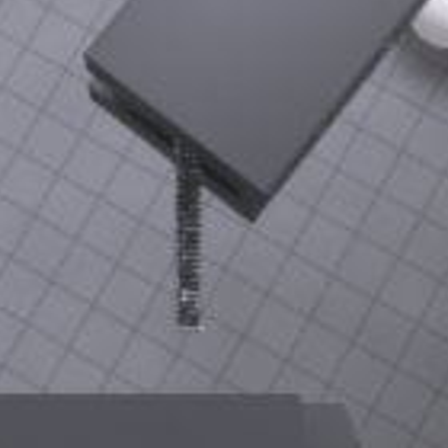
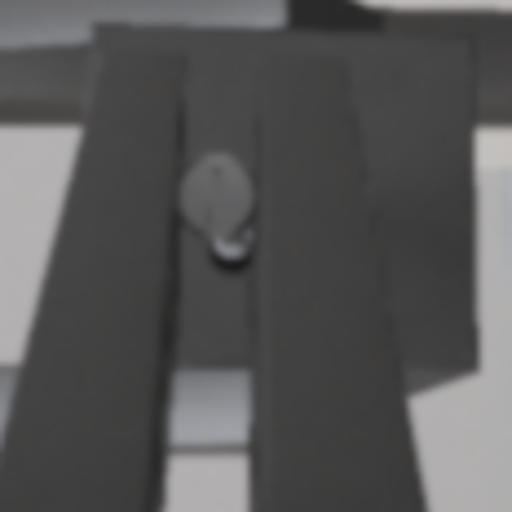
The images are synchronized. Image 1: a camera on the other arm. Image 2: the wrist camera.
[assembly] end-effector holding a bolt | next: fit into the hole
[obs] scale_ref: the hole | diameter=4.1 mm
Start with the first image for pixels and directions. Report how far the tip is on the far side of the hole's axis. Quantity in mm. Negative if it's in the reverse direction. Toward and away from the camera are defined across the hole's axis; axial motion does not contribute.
-0.1
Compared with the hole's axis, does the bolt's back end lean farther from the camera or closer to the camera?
closer
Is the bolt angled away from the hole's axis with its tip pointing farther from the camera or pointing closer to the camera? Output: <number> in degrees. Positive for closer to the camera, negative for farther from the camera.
-3
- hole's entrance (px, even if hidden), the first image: (188,398)
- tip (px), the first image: (188,330)
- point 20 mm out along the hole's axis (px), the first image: (187,195)
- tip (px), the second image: (234,238)
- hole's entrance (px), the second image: (234,246)
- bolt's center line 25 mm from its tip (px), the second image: (217,198)
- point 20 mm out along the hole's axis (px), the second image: (238,218)
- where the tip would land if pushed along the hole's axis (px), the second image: (233,246)
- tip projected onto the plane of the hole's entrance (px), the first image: (188,398)
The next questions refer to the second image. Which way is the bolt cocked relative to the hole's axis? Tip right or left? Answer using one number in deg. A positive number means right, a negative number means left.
3
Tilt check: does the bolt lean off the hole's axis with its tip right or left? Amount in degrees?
right, 3 degrees
